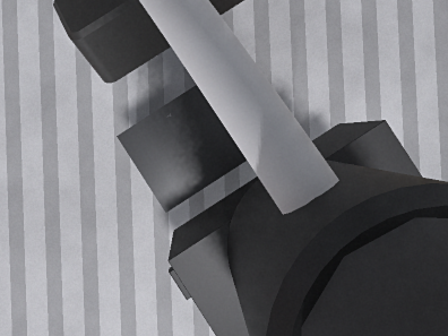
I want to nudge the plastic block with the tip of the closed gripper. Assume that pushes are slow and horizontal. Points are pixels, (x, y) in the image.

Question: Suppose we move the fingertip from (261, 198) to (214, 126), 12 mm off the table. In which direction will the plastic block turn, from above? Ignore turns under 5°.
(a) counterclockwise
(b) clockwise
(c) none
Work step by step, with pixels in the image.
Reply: In the image, it goes mostly up.
The center of mass is at (186, 144).
The push's line passes right of the center of mass.
Pushing up, right of the center of mass, turns it counterclockwise.
Answer: a
